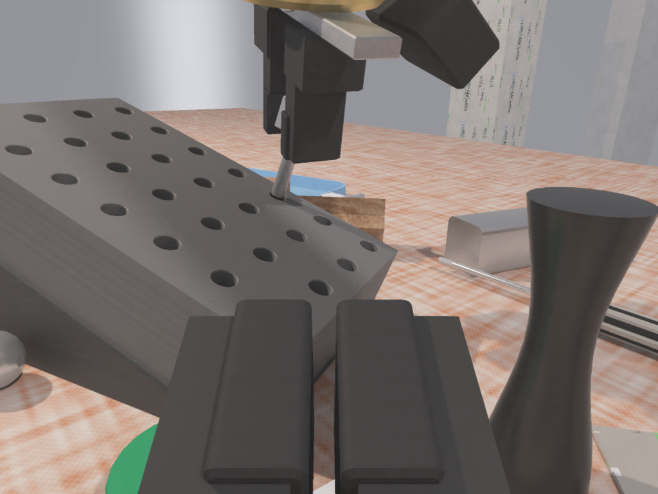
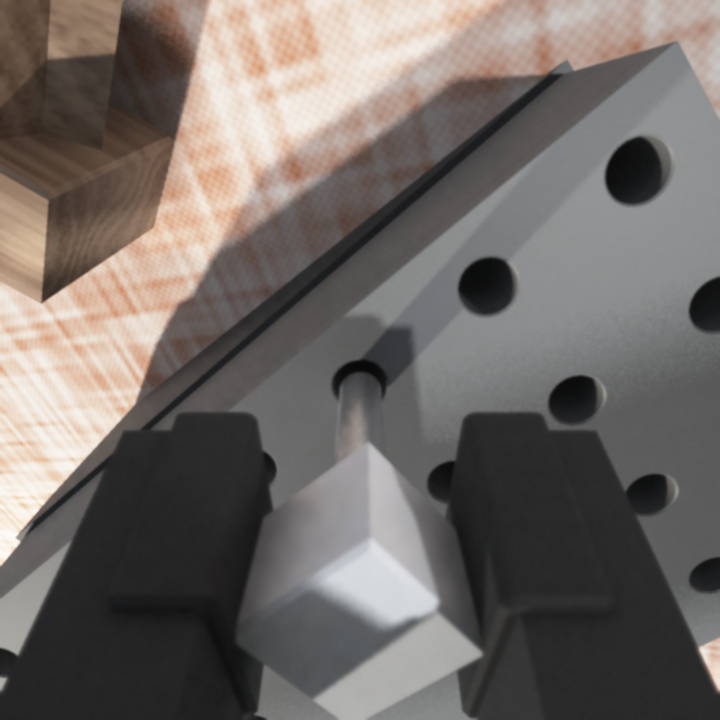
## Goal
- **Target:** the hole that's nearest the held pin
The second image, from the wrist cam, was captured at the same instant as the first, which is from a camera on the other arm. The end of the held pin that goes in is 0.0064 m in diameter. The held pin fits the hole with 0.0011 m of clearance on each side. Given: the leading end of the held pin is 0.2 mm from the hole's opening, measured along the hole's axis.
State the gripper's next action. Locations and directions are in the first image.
It's lined up and straight, so guide it straight in.
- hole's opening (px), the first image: [278, 195]
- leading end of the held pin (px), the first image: [277, 195]
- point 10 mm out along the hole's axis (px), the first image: [284, 176]
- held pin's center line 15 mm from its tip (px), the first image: [286, 166]
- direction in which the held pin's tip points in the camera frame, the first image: [-0.32, 0.82, 0.47]
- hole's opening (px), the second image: [360, 385]
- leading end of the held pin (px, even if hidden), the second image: [360, 389]
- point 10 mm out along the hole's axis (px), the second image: [360, 417]
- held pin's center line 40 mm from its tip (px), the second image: [359, 596]
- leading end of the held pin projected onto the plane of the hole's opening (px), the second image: [360, 388]
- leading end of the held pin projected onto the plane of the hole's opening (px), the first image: [277, 195]
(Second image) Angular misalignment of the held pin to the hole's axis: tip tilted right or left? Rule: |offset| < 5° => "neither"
neither
